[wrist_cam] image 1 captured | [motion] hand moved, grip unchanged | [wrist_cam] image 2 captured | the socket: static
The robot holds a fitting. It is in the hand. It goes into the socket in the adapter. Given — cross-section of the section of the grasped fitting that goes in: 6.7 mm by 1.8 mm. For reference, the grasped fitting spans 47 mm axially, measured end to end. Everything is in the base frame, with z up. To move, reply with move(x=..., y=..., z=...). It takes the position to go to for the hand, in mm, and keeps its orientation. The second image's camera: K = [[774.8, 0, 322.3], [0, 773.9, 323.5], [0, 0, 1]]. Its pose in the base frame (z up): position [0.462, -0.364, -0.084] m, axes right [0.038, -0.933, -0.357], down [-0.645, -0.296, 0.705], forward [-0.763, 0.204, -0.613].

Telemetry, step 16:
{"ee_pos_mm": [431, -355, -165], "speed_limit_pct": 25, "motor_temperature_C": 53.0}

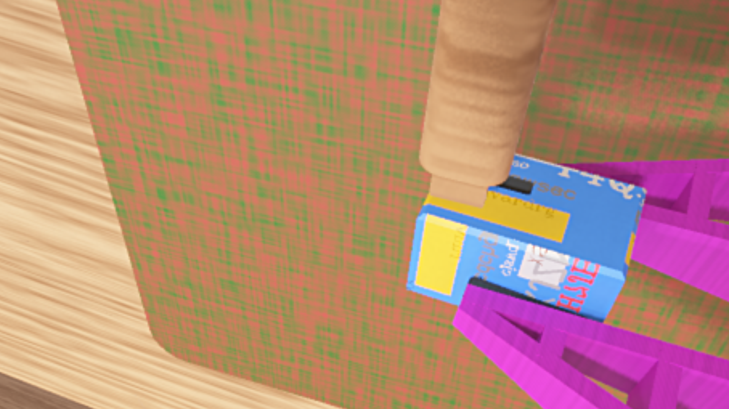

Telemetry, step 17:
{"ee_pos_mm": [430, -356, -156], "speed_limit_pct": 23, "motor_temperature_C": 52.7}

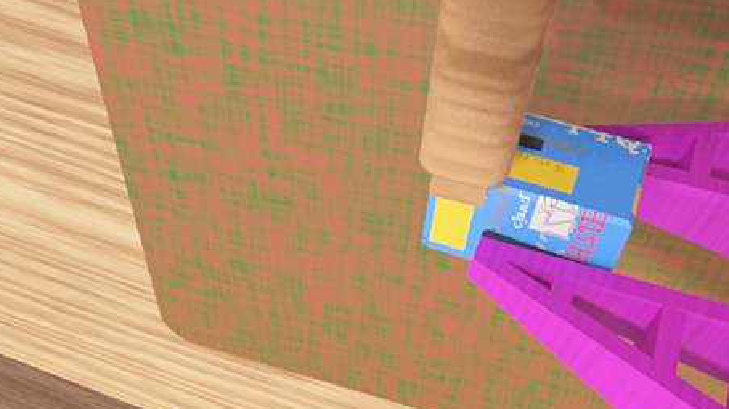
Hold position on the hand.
move(x=430, y=-356, z=-156)
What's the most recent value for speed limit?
23%
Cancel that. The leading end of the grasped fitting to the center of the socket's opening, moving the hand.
move(x=424, y=-360, z=-179)
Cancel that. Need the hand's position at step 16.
[431, -355, -165]
